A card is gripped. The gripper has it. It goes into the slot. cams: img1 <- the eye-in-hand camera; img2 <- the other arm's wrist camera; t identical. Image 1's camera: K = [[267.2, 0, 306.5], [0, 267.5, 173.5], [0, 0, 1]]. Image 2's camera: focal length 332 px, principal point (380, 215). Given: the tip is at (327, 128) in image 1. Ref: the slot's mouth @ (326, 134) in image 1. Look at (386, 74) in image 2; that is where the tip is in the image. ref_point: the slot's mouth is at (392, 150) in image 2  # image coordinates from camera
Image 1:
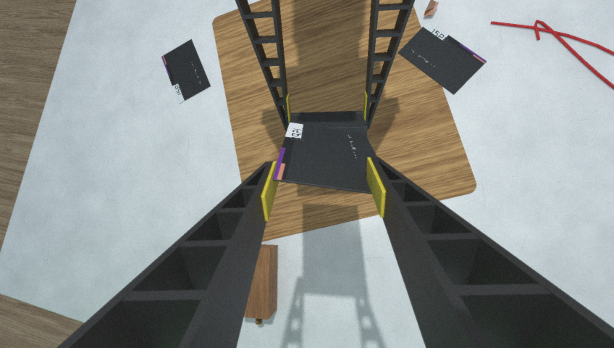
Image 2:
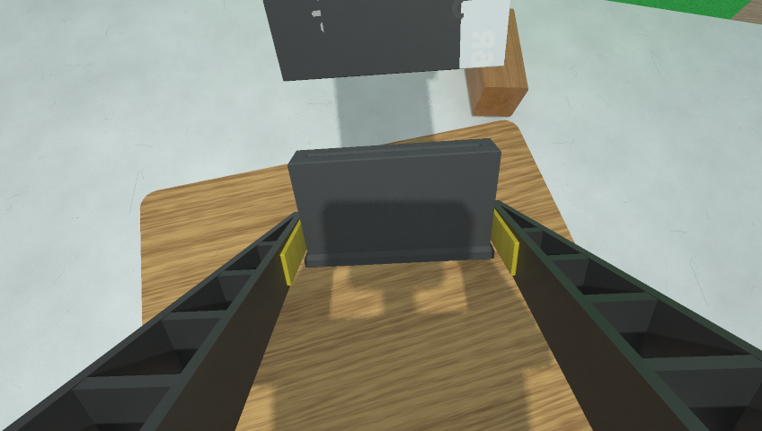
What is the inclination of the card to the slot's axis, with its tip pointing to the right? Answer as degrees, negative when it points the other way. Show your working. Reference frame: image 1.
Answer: Tip at (327, 128)
50 mm back along its center line: (330, 155)
If it were straight, that would be at (327, 159)
The difference has a component of 3.0 px to the right
At about 1.84 px/mm, that's 3.0 / 1.84 = 1.6 mm
Its back end leans asin(1.6 / 50) = 2° that way, so its tip points to the left
Answer: -2
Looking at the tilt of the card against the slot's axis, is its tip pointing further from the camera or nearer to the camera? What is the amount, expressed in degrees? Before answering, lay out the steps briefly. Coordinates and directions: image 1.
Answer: If it were straight, the card would be seen about 20° from end-on
It's seen about 17° from end-on
Its back end leans 20 - 17 = 3° nearer to the camera, so its tip points further from the camera
Answer: 3° further
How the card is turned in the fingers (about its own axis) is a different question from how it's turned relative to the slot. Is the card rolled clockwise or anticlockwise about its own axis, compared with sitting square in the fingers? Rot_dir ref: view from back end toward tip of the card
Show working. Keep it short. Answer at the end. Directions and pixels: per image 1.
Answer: Across its tip, its midline runs from (291, 123) to (362, 133)
Square in the fingers, that would run from (291, 130) to (363, 126)
So it's rolled about 12° clockwise
Answer: Clockwise
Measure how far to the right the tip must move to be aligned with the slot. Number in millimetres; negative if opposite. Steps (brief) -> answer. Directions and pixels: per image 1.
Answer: Tip at (327, 128), slot at (326, 134)
Gap along the axis ≈ 24.7 mm
Pushed straight in, it lands at (327, 117)
Its miss has a component of 0.6 px to the right
Scale that way ≈ 1.25 px/mm
Offset = 0.6 / 1.25 = 0.5 mm
Answer: -0.5
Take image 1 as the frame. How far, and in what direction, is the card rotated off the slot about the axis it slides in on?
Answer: 11 degrees clockwise
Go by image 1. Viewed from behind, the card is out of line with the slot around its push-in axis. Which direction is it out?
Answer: Clockwise
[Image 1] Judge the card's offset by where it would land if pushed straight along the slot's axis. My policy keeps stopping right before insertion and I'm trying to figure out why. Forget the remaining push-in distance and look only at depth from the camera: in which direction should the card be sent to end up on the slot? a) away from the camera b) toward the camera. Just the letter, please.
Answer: a
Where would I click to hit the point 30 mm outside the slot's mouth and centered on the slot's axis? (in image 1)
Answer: (326, 149)
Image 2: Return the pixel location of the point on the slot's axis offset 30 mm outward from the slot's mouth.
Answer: (386, 44)
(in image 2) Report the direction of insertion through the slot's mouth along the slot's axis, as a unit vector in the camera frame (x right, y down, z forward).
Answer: [0.07, 0.85, 0.52]
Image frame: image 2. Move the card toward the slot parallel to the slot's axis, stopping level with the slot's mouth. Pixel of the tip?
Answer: (391, 168)
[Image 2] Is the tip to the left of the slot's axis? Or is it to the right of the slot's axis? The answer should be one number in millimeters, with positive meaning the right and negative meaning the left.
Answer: -0.6
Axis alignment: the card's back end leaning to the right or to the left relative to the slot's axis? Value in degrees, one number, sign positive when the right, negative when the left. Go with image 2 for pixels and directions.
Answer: -2
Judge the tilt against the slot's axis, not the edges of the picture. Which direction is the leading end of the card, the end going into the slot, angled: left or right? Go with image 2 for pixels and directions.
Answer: right
